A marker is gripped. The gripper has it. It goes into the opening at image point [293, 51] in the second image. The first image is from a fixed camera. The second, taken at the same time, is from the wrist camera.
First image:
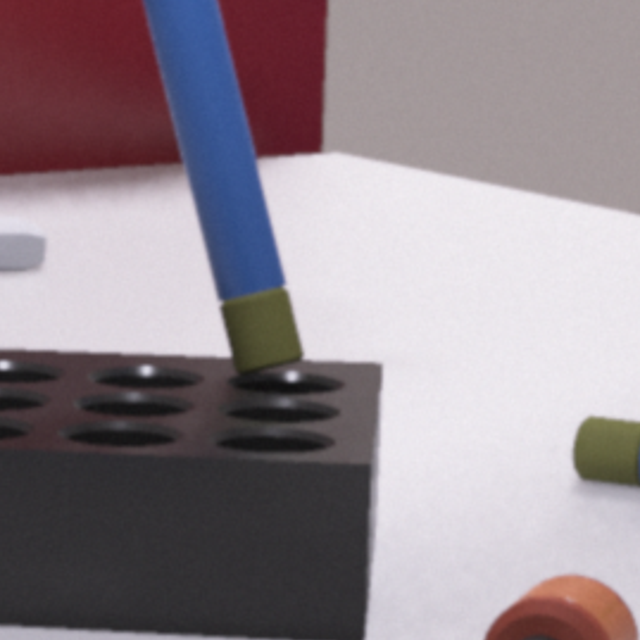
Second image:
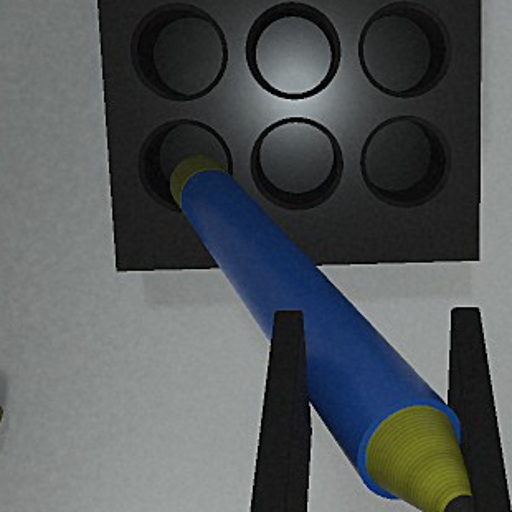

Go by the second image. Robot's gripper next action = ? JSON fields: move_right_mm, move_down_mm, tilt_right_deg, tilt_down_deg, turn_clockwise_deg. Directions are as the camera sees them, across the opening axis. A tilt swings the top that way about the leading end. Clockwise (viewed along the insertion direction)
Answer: {"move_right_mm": 23.4, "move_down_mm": -30.9, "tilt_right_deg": -16, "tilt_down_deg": -9, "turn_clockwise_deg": 0}
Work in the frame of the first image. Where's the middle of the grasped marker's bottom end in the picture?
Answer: [271, 368]
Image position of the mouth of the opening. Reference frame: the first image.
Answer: [134, 404]
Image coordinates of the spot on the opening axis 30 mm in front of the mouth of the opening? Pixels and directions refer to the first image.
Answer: [138, 246]
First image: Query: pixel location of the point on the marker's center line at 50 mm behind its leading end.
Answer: [209, 119]
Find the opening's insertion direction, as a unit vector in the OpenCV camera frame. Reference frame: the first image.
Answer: [0.00, 0.98, 0.21]
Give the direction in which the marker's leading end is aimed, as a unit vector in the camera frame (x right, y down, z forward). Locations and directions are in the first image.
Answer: [0.24, 0.97, -0.01]
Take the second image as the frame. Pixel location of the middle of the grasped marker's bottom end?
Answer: [198, 182]
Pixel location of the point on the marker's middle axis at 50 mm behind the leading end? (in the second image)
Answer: [247, 245]
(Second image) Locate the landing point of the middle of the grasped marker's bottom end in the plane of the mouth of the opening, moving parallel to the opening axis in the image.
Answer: [198, 181]
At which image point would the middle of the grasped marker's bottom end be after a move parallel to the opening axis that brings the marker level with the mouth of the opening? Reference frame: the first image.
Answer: [270, 378]
